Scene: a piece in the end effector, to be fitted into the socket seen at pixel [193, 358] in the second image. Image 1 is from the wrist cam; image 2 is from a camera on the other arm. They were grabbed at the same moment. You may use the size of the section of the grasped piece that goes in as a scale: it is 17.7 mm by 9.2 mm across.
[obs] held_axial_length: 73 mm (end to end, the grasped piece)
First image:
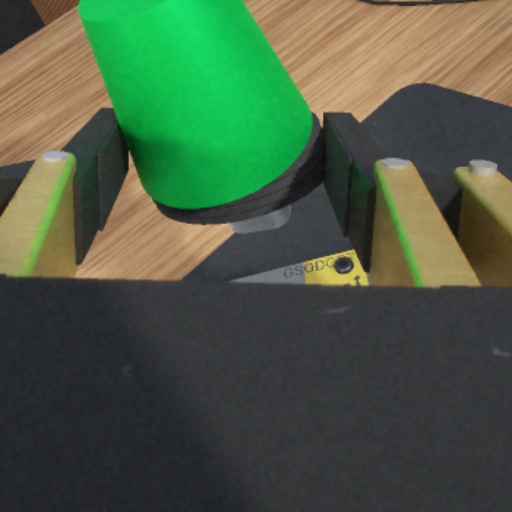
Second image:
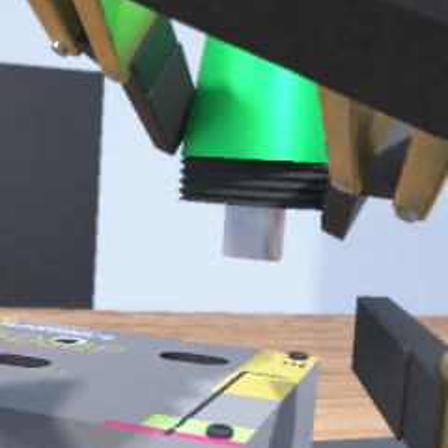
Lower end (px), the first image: (260, 218)
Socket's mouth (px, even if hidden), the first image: (260, 339)
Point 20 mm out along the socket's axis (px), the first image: (234, 292)
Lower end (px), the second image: (251, 257)
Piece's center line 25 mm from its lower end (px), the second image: (258, 169)
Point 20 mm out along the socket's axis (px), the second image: (198, 287)
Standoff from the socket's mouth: 28.0 mm
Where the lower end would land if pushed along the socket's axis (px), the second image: (243, 353)
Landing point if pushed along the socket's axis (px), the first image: (292, 285)
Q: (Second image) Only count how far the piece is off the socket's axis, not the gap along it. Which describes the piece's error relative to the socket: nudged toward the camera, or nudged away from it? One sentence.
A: It's nudged away from the camera.
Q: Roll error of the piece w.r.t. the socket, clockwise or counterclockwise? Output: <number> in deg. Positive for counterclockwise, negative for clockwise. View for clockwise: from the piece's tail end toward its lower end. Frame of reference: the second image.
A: -7.8
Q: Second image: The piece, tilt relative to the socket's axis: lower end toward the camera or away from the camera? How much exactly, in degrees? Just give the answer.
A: Away, 1.1 degrees
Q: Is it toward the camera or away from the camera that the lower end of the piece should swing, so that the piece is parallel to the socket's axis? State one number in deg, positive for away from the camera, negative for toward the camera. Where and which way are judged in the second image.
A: -1.1
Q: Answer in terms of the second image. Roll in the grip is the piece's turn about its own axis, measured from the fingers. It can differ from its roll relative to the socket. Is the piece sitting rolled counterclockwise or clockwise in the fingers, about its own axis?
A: Clockwise
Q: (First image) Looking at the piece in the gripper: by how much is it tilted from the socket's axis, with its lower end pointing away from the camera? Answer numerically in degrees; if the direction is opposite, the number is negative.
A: 1.0
